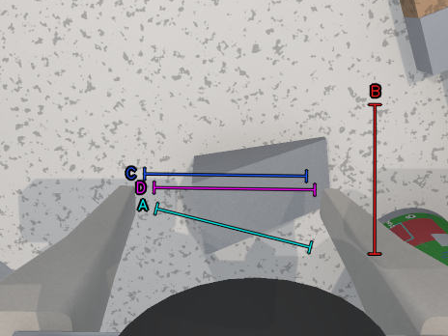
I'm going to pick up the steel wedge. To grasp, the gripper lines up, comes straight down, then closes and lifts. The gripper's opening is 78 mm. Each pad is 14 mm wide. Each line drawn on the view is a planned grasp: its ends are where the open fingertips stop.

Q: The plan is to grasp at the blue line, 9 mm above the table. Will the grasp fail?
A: Yes.
